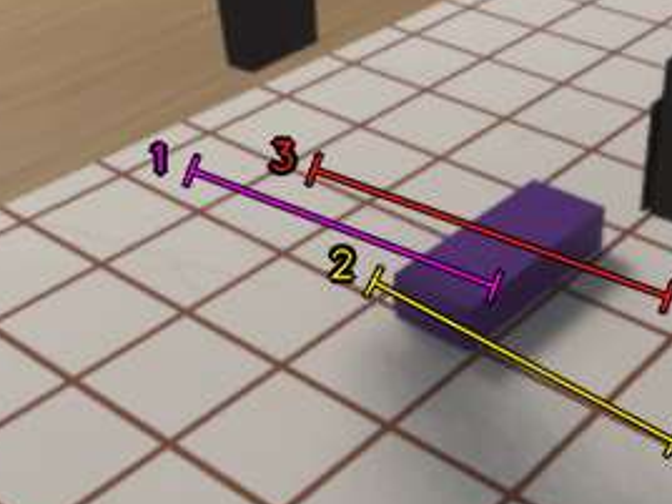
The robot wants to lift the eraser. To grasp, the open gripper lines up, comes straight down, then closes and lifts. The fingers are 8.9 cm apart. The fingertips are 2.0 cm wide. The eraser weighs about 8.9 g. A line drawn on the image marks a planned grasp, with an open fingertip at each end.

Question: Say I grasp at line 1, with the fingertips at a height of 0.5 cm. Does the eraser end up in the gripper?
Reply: No
